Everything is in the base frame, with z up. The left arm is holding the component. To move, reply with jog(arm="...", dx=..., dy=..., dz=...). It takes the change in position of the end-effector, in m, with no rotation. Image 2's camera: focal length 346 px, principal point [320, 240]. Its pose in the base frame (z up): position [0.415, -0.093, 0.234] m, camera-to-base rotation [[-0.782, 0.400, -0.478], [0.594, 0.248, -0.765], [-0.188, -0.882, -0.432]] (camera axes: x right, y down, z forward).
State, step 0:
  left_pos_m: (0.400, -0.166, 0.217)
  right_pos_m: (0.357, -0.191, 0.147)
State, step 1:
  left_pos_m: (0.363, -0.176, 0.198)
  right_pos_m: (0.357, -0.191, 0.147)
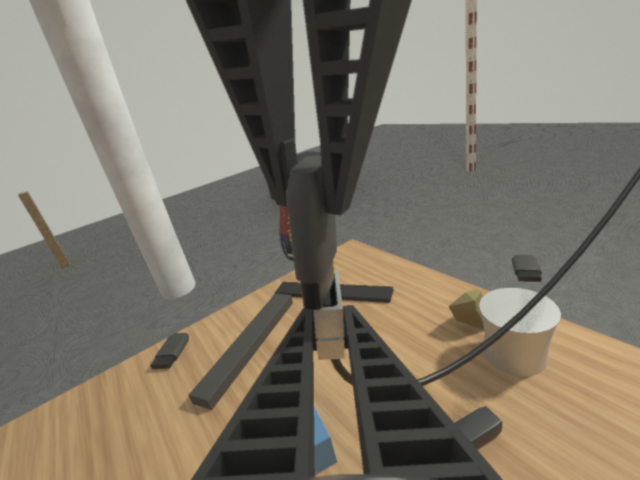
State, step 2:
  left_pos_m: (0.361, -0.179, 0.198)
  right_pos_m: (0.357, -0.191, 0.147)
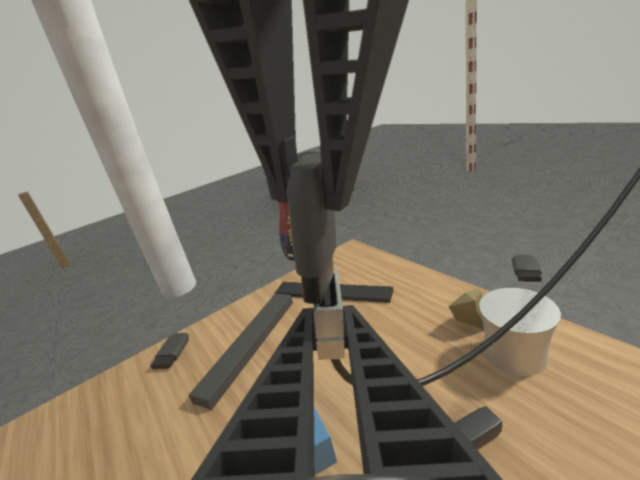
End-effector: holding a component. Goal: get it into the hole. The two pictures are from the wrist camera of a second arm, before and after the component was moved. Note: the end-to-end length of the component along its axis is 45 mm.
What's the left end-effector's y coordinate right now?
-0.179

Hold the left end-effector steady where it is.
jog(arm="left", dx=0.000, dy=0.000, dz=0.000)

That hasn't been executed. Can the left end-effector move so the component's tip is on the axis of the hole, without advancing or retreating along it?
jog(arm="left", dx=-0.003, dy=0.000, dz=0.000)
